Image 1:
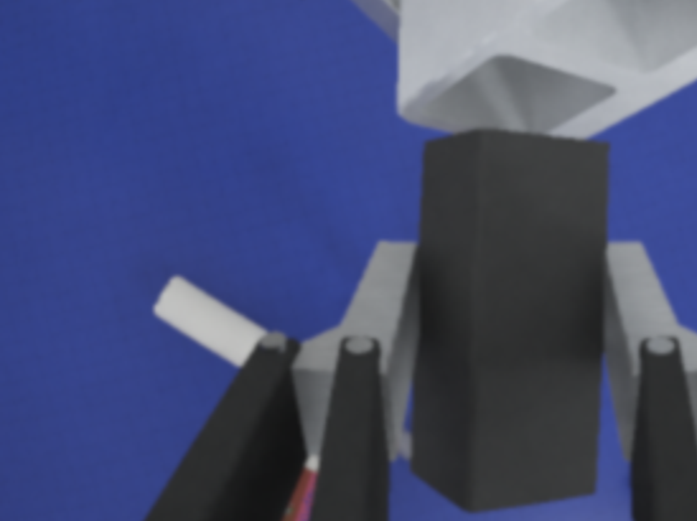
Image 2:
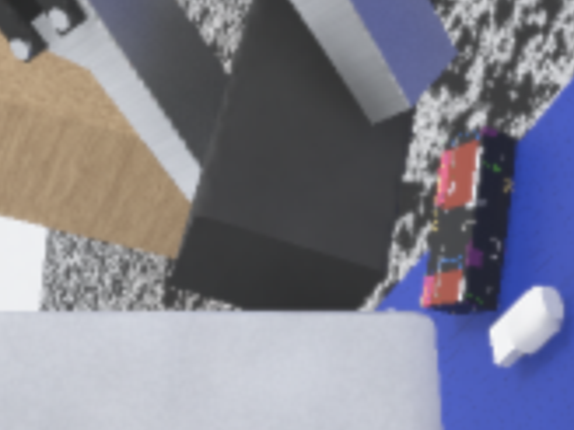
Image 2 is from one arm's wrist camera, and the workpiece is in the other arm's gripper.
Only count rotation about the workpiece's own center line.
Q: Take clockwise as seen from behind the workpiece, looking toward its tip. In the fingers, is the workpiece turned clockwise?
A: Yes

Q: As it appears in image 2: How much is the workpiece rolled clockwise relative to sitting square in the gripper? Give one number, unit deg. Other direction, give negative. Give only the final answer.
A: -29.1

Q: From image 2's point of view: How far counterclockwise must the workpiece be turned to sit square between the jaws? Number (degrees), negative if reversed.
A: -29.1
